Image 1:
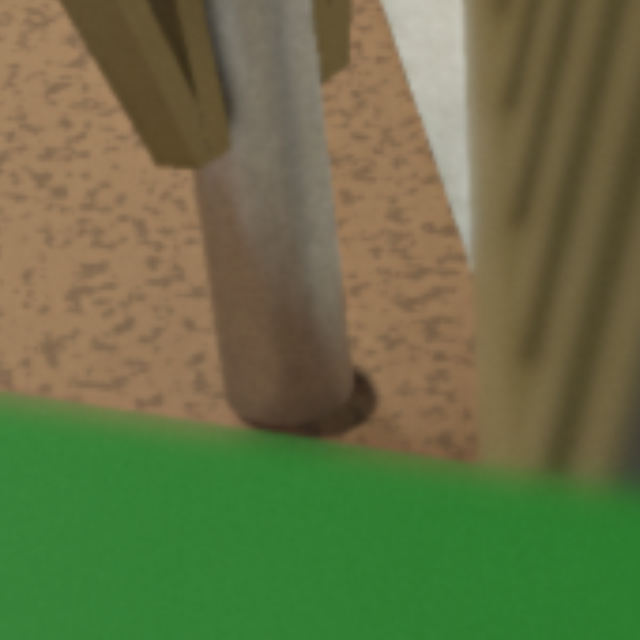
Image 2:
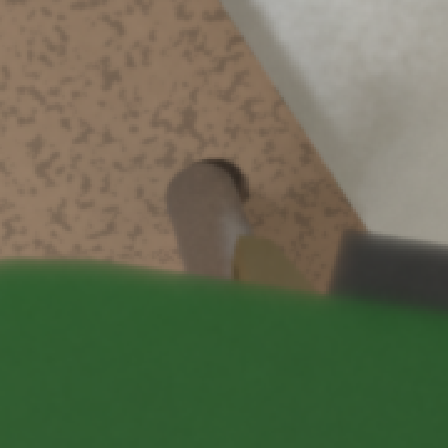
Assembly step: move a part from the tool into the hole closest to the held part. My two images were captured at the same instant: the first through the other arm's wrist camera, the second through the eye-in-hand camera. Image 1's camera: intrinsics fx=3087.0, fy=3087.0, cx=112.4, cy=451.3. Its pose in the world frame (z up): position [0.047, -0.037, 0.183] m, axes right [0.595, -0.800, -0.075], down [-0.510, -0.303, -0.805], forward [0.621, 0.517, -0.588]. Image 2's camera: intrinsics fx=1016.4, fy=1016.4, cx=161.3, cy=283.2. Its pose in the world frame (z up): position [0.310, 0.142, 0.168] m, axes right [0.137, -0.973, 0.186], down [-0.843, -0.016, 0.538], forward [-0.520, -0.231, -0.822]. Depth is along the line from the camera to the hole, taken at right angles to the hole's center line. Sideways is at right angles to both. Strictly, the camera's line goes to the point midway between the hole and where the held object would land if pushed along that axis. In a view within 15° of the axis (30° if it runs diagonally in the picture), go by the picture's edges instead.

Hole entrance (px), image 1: (306, 397)
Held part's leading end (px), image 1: (288, 386)
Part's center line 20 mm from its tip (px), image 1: (265, 202)
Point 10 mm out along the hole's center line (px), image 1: (302, 305)
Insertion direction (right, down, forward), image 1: [0.08, 0.81, 0.59]
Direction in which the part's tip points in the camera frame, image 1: [0.14, 0.79, 0.60]
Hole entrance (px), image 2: (210, 193)
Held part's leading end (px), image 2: (200, 194)
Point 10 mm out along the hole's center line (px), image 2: (224, 222)
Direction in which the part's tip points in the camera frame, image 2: [-0.14, -0.58, 0.80]
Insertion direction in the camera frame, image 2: [-0.19, -0.54, 0.82]
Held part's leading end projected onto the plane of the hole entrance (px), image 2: (199, 193)
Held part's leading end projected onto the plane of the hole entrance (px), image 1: (289, 390)
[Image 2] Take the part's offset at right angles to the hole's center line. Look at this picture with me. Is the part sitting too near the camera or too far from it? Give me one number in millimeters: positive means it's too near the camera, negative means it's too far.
+1.0 mm
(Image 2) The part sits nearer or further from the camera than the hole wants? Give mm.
Nearer, 1.0 mm.
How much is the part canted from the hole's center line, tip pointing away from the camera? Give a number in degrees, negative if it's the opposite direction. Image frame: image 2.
-1.3
